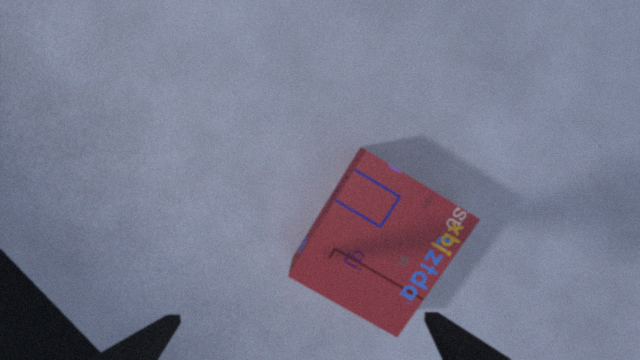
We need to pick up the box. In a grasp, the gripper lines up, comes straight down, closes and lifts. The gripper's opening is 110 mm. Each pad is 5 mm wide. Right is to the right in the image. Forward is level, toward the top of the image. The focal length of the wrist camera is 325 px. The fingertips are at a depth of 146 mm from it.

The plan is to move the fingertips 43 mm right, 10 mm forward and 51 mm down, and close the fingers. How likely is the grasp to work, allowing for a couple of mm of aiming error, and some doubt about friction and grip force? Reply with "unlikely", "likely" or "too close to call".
unlikely

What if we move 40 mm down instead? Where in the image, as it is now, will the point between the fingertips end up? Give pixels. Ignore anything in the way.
(306, 276)

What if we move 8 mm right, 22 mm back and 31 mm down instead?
(319, 321)

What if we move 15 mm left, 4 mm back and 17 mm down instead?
(274, 305)

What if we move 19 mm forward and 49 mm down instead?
(306, 239)
